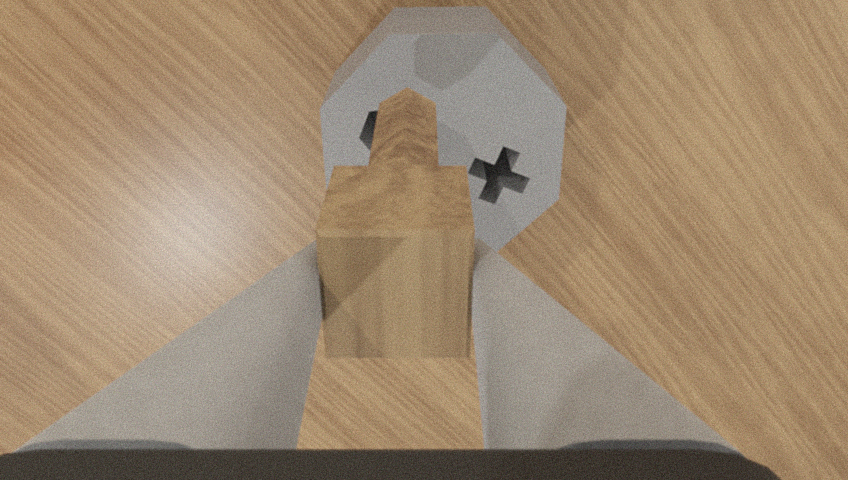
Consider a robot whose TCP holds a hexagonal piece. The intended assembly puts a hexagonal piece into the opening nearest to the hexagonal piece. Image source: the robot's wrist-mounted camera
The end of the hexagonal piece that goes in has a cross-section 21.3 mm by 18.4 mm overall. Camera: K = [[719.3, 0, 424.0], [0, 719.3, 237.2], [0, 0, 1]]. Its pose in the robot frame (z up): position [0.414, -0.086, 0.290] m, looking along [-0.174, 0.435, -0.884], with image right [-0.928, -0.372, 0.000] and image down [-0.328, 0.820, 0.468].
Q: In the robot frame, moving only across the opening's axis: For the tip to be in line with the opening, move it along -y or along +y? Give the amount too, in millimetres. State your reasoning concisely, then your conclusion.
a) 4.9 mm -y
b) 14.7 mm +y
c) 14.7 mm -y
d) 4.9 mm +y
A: Move right ≈ -6.2 mm, along [-0.96, -0.27, 0.00]
Move to the far side ≈ 13.6 mm, along [-0.27, 0.96, 0.00]
y: -6.2 × -0.27 + 13.6 × 0.96 = 14.7 mm
Final answer: b
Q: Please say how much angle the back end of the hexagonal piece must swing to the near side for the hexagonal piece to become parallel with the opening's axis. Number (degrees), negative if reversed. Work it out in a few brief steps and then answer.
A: Tip at (407, 118)
50 mm back along its center line: (404, 178)
If it were straight, that would be at (404, 178)
The difference has a component of 0.0 px to the near side
At about 3.43 px/mm, that's 0.0 / 3.43 = 0.0 mm
Its back end leans asin(0.0 / 50) = 0° that way
Final answer: 0
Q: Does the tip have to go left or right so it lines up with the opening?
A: left
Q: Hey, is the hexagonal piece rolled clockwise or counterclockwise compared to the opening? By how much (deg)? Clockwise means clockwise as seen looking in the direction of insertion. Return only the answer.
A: 22° counterclockwise
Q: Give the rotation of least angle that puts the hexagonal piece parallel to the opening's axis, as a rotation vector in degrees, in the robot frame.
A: [0, 0, 0]
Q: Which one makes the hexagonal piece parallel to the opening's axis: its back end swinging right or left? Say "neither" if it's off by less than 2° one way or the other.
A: neither
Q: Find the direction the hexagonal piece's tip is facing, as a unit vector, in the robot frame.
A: [0.00, 0.00, -1.00]
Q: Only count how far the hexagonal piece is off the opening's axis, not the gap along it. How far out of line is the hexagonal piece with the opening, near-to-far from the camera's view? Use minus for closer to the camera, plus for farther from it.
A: -13.6 mm
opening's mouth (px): (388, 134)
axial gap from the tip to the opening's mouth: 20.8 mm
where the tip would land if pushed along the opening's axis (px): (409, 99)
